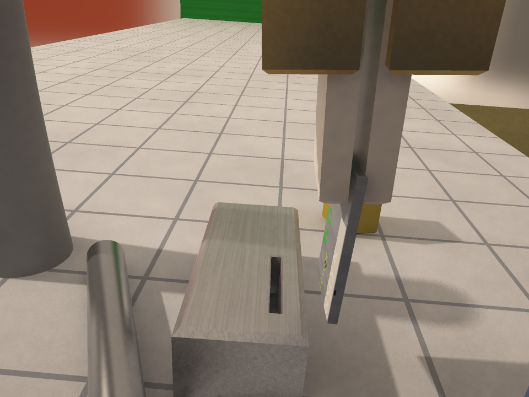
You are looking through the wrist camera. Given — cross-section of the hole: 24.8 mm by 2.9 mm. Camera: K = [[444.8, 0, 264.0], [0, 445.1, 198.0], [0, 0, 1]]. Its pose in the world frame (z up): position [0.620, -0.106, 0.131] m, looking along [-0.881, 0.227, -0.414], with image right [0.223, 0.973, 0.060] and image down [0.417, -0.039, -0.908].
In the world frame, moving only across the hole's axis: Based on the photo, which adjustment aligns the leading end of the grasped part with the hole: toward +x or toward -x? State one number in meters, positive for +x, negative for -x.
-0.0127
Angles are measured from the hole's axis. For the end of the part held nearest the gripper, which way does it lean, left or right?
right
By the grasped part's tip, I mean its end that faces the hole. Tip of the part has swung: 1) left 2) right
1
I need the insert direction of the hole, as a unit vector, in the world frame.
[0.00, 0.00, -1.00]
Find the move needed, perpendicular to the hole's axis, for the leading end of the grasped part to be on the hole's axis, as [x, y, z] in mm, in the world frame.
[-12.7, -8.5, 0.0]
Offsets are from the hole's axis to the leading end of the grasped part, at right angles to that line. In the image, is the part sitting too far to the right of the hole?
Yes
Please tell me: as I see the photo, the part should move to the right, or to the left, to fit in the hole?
To the left
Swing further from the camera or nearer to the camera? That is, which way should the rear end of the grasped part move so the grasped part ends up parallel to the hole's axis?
nearer
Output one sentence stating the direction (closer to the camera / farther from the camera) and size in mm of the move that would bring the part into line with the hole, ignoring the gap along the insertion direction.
Move it 8.8 mm farther from the camera.
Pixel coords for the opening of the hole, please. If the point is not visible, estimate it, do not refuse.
(275, 281)
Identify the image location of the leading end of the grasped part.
(325, 295)
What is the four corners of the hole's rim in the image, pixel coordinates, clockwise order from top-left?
(271, 255), (281, 256), (281, 312), (269, 312)
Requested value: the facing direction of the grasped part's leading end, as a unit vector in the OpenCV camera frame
[-0.14, 0.95, 0.29]
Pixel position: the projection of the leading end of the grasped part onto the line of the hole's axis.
(277, 268)
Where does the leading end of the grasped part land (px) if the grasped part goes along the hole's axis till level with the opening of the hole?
(323, 309)
